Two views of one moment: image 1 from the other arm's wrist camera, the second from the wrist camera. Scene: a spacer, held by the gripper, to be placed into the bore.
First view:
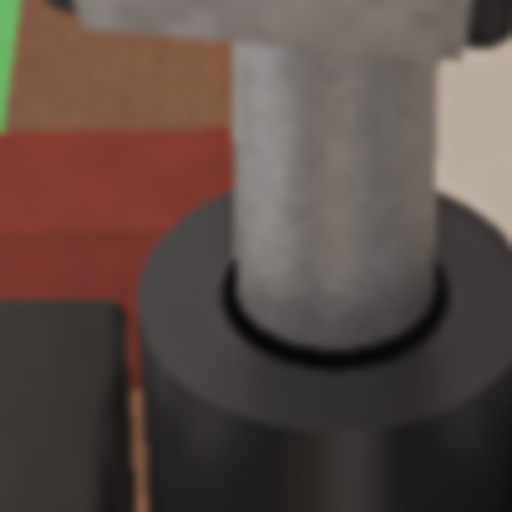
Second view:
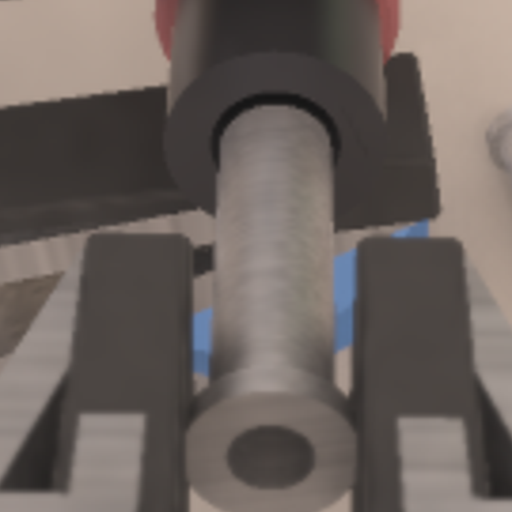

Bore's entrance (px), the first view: (335, 293)
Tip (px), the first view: (335, 281)
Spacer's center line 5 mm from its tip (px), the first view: (336, 176)
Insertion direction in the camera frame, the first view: [0.00, 0.83, 0.56]
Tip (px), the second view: (275, 150)
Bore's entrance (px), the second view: (275, 145)
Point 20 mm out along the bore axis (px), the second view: (272, 343)
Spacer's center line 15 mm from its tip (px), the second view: (273, 294)
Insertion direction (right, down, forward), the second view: [0.00, -0.56, 0.83]
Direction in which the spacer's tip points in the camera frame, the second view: [0.00, -0.56, 0.83]
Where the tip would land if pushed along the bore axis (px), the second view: (275, 145)
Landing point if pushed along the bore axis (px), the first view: (335, 293)
